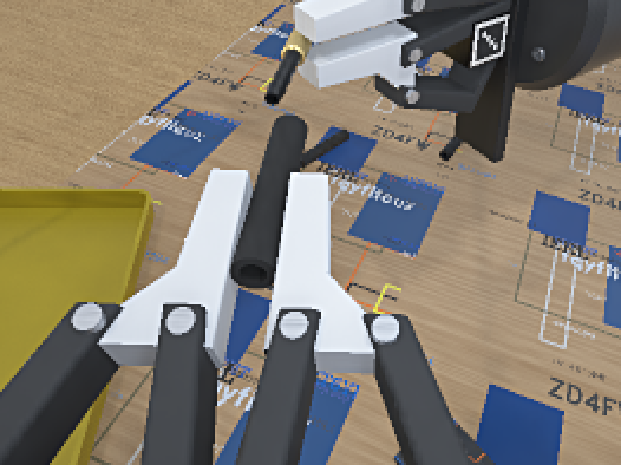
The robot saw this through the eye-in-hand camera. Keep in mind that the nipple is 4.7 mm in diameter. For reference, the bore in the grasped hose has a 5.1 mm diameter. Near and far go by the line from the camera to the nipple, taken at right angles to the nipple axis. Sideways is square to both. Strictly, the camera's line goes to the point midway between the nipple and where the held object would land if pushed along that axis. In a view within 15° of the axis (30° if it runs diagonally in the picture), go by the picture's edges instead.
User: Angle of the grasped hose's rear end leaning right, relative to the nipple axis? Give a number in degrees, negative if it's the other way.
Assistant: 5

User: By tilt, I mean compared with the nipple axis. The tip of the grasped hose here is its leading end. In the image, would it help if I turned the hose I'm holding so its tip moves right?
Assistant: Yes

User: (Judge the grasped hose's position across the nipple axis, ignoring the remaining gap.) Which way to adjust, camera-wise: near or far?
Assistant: Near.

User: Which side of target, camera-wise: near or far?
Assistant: Far.

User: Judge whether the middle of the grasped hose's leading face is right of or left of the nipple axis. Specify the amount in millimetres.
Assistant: 7 mm right

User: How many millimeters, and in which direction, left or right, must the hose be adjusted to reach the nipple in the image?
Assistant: 7 mm, left

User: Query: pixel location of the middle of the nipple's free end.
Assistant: (272, 99)

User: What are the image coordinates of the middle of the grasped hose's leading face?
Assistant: (290, 128)

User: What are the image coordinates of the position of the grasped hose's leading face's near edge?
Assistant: (296, 115)

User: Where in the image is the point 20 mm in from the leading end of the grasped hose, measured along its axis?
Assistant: (276, 182)

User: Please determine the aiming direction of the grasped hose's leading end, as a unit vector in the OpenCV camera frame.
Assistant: [0.00, -0.58, 0.81]

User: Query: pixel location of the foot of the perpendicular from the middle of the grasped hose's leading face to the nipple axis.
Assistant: (269, 104)

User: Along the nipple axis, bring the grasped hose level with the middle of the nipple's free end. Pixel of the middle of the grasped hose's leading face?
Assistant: (292, 122)

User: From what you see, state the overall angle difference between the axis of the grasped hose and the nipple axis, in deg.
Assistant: 5
